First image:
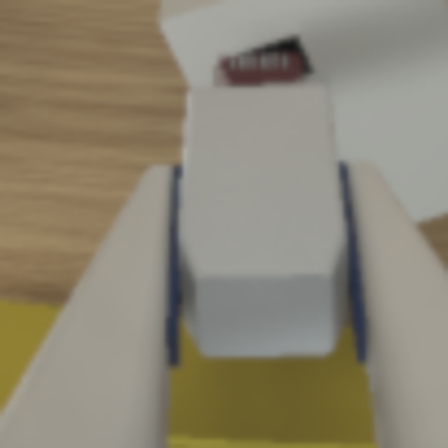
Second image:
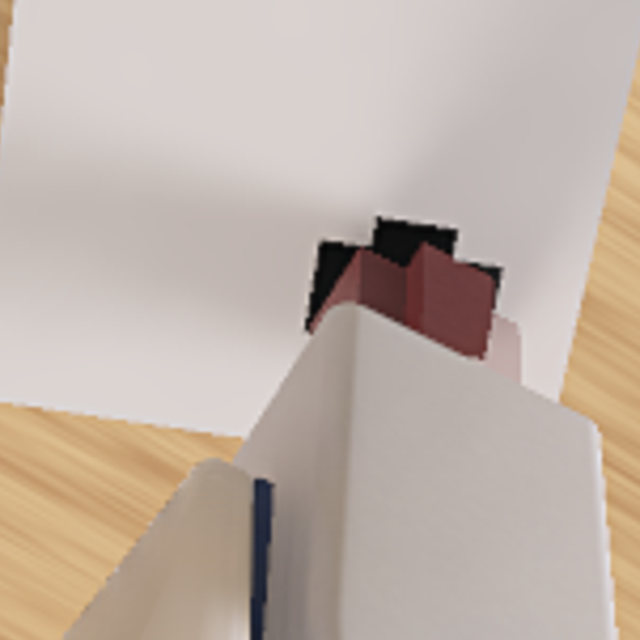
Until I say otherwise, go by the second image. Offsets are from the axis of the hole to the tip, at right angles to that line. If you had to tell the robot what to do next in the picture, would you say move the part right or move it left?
I'd say move it left.

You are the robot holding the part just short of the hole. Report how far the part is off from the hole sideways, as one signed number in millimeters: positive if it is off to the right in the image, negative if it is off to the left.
+0.8 mm

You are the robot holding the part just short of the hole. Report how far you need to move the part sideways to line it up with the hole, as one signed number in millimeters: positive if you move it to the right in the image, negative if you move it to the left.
-0.8 mm

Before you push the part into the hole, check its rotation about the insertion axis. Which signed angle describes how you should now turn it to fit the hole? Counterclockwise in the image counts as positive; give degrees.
+20°

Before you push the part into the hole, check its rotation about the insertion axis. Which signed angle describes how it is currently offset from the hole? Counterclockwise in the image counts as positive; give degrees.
-20°
